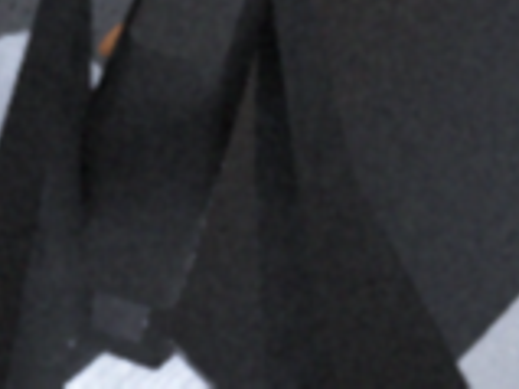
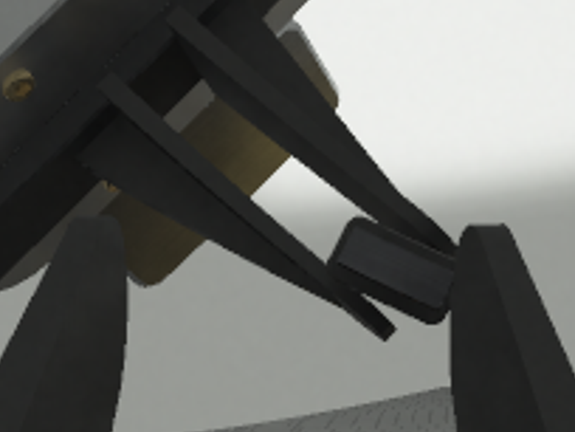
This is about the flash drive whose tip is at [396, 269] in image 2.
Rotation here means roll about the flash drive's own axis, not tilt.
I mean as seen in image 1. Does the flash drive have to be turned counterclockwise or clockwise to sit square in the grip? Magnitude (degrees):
Counterclockwise, 14.8 deg

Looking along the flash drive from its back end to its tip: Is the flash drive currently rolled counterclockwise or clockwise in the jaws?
Clockwise

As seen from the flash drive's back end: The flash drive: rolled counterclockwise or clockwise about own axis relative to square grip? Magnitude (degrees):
Clockwise, 14.8 deg

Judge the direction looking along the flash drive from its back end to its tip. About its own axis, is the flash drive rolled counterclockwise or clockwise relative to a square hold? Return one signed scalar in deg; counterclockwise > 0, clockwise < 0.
-14.8
